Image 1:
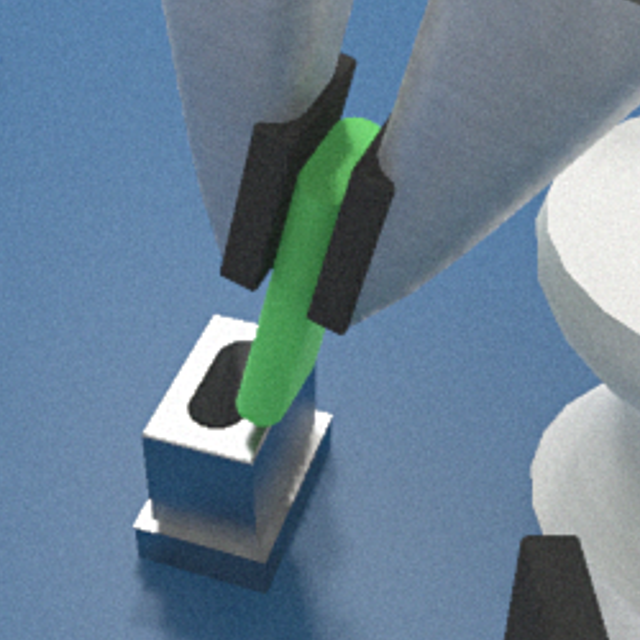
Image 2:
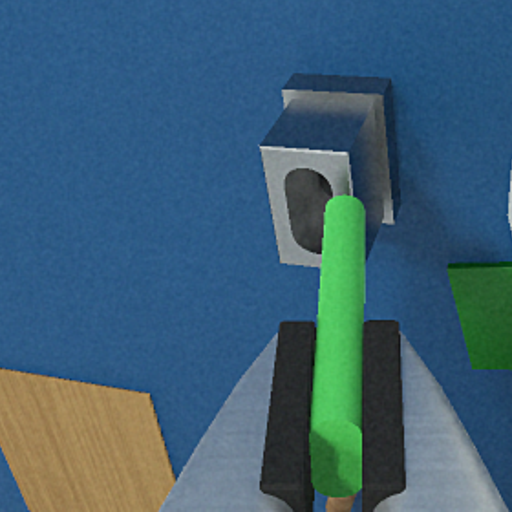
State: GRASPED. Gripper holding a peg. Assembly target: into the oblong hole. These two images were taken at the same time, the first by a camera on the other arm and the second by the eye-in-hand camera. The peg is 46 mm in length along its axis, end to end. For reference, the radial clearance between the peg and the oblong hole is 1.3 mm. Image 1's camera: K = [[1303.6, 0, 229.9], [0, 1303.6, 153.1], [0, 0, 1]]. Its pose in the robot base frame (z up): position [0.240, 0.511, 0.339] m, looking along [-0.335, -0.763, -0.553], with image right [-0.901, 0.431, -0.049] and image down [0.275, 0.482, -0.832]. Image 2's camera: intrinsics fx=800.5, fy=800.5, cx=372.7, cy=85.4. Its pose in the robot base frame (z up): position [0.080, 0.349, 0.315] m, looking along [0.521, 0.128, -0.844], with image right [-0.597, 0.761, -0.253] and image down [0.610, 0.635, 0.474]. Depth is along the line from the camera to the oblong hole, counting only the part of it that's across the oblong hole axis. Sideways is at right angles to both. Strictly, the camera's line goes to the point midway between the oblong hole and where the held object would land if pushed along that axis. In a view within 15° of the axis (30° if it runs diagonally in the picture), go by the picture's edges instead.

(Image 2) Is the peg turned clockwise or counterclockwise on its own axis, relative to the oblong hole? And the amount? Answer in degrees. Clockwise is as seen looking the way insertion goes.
5° clockwise
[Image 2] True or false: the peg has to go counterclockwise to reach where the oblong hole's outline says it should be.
True.
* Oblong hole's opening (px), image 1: [231, 382]
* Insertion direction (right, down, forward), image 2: [0.25, -0.47, 0.84]
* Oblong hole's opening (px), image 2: [311, 212]
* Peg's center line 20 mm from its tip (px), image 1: [303, 293]
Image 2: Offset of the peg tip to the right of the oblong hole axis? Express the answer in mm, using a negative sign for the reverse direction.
7
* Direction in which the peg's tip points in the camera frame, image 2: [0.00, -0.53, 0.85]
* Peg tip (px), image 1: [276, 381]
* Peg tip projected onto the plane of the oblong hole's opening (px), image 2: [350, 220]
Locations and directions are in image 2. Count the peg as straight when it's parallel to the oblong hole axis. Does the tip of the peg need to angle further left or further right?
Further right
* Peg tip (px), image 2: [345, 232]
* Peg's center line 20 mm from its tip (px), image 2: [342, 314]
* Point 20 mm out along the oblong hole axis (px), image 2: [274, 282]
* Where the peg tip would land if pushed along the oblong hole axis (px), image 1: [277, 399]
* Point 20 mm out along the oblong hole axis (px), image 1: [224, 281]
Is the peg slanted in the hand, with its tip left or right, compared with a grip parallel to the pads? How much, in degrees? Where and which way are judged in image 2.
0°
